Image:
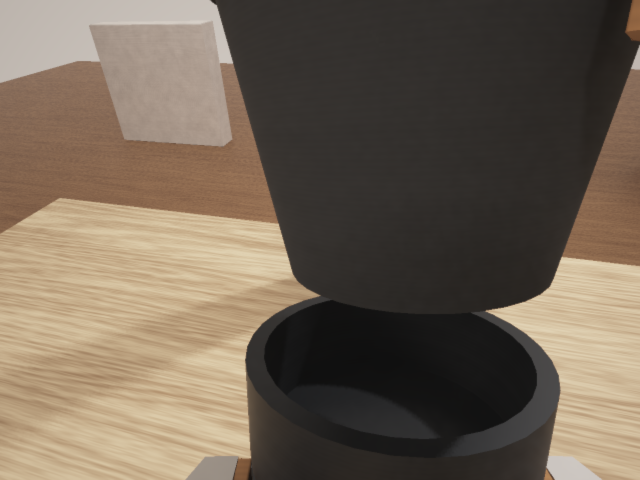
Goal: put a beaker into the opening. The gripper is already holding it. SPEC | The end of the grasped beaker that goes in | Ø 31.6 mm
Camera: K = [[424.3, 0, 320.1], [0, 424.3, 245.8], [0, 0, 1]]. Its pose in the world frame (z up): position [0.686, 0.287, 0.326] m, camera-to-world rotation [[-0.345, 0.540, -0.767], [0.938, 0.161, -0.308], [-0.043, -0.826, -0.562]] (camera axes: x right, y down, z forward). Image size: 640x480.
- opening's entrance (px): (393, 346)
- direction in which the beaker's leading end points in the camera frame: [0.04, 0.96, 0.27]
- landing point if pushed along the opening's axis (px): (409, 342)

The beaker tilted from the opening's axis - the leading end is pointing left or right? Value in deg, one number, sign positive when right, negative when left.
2.6

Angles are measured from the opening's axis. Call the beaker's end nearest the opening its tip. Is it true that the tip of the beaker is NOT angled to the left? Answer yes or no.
yes
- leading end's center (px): (414, 261)

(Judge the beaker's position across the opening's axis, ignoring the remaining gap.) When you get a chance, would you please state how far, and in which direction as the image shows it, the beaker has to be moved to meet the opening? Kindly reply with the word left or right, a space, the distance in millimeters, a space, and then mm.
left 2.0 mm

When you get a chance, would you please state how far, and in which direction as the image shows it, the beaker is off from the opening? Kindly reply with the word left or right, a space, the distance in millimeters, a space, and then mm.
right 2.0 mm

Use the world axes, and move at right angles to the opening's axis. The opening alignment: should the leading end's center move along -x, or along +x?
+x
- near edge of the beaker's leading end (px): (414, 313)

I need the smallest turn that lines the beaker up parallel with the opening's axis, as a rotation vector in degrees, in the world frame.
[-2, 0, -1]
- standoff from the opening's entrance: 11.6 mm
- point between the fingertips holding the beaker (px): (420, 70)

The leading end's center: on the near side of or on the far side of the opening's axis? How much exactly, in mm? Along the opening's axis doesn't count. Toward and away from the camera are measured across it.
far side, 1.4 mm

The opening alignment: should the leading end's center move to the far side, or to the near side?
near side

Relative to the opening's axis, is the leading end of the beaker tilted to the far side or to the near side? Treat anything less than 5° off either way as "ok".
ok

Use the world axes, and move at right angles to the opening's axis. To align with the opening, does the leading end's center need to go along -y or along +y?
-y
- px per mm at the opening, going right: 7.6
